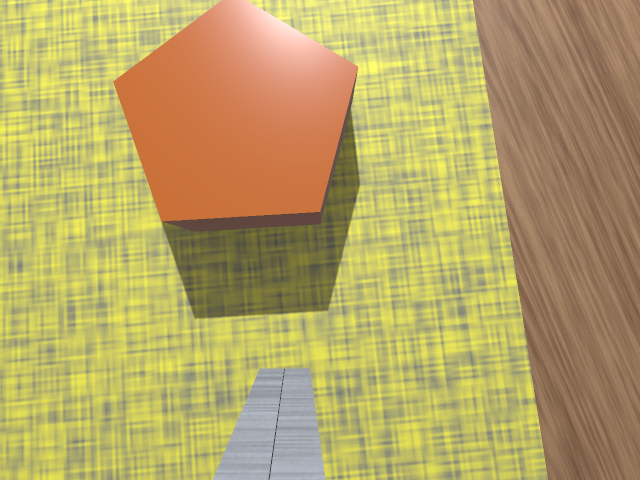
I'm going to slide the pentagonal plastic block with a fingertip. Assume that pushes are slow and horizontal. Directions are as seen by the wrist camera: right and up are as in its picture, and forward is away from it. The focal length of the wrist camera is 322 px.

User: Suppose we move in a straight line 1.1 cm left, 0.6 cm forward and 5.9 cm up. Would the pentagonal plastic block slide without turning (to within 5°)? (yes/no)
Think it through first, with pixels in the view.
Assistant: The push goes from [286, 387] to [252, 177].
In the view, it goes mostly up.
The center of mass is at [246, 130]. Projected to the push's height, it's at [243, 124].
The push's line passes through the center of mass.
Pushing up, through the center of mass, slides it with almost no turn.
Answer: yes

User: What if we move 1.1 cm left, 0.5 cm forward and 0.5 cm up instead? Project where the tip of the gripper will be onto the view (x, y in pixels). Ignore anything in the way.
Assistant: [251, 361]
